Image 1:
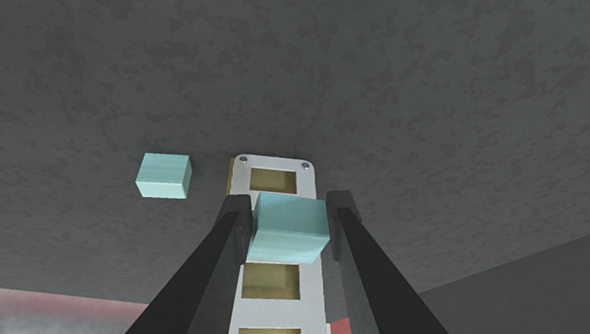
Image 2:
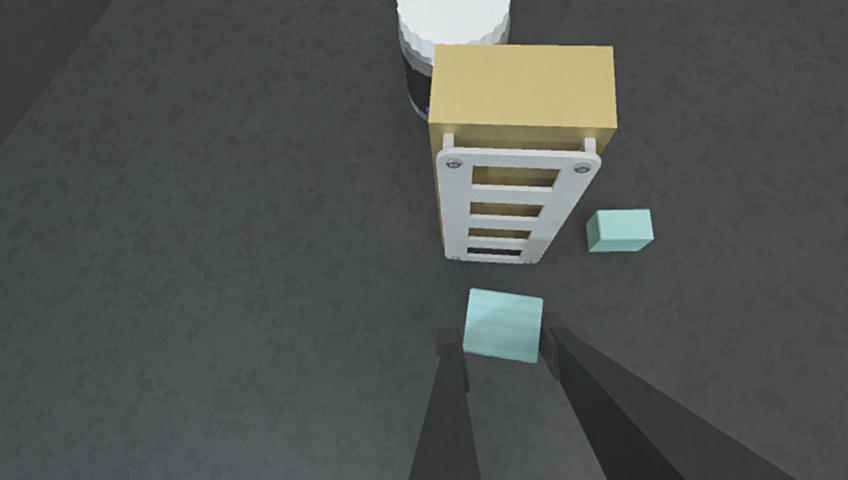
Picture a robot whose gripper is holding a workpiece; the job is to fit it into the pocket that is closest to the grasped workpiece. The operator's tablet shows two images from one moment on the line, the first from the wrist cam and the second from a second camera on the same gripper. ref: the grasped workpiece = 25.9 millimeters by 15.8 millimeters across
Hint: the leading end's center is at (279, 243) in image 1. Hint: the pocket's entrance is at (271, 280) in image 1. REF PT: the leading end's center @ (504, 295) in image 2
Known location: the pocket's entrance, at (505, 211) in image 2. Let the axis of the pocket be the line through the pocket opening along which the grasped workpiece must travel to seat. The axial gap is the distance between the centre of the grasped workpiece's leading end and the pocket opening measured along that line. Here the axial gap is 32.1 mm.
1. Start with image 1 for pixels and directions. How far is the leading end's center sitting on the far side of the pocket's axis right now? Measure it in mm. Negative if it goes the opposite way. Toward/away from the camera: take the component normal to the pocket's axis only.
3.9
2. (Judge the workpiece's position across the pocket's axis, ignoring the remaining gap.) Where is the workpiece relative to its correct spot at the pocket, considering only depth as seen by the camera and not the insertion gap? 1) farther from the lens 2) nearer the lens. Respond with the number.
1
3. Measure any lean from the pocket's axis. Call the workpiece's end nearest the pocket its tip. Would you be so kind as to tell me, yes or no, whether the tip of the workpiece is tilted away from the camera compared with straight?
No
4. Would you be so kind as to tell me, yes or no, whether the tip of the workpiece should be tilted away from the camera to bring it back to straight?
Yes
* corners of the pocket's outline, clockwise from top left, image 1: (243, 260), (299, 263), (300, 300), (241, 298)
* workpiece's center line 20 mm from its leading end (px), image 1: (292, 217)
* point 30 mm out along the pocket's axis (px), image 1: (281, 255)
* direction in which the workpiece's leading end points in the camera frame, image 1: [-0.27, 0.64, 0.72]
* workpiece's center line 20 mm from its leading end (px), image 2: (498, 349)
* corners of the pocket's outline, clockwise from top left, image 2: (470, 201), (545, 205), (537, 221), (469, 218)
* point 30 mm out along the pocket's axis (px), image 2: (503, 287)
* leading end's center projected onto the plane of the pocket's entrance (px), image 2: (506, 216)
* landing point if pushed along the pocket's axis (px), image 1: (270, 270)
